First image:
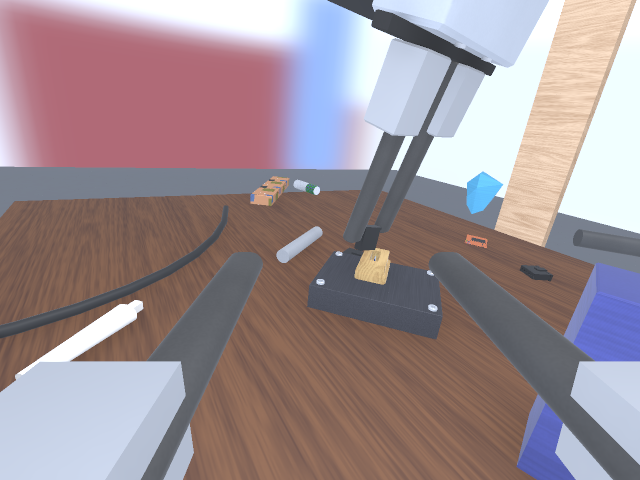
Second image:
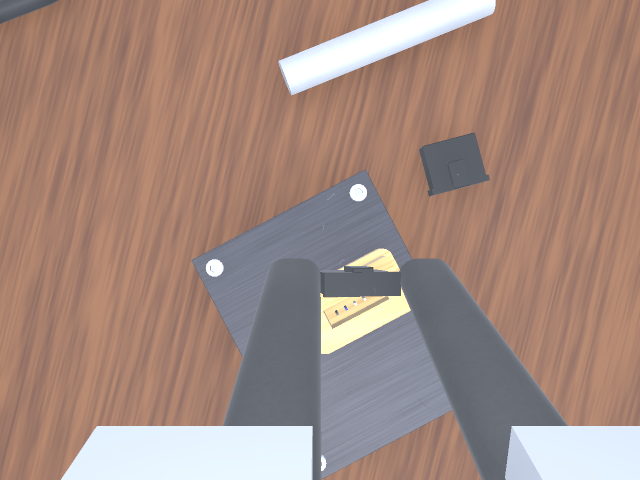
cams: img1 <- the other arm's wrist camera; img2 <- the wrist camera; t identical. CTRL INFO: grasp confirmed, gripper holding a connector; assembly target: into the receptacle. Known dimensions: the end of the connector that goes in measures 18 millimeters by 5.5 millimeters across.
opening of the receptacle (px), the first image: [375, 255]
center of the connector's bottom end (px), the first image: [364, 249]
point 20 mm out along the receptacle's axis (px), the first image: [380, 228]
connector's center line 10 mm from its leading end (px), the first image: [368, 235]
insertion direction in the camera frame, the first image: [-0.10, 0.93, 0.35]
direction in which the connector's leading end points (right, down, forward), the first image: [-0.21, 0.95, 0.21]
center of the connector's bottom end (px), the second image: [346, 279]
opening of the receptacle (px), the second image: [356, 304]
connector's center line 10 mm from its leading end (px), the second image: [356, 282]
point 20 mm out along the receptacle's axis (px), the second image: [363, 316]
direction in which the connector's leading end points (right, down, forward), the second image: [-0.19, 0.01, 0.98]
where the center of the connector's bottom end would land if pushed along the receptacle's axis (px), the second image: [345, 278]
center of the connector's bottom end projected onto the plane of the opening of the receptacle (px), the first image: [364, 252]
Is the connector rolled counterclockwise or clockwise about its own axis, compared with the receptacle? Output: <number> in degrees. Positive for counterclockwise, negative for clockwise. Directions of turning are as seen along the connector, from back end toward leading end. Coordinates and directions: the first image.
-27.7
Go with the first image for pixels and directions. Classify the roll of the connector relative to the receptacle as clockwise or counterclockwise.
clockwise
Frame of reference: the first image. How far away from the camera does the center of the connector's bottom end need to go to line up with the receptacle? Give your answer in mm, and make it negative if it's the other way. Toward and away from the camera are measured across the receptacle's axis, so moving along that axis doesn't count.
-2
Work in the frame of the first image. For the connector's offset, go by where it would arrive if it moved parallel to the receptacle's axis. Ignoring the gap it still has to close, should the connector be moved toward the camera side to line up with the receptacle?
Yes
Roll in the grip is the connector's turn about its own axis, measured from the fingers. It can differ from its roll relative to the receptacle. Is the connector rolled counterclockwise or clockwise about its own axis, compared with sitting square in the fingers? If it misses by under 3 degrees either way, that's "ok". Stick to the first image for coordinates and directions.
ok
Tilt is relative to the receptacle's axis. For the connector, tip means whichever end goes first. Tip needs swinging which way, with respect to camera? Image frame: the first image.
Away from the camera.
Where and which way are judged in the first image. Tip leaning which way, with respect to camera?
Toward the camera.
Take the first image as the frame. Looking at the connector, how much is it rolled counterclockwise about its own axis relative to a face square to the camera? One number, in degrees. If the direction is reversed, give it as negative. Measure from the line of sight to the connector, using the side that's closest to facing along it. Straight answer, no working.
-32.3
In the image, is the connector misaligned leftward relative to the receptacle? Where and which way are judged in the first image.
Yes
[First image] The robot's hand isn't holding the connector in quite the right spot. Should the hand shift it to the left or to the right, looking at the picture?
It should shift it to the right.
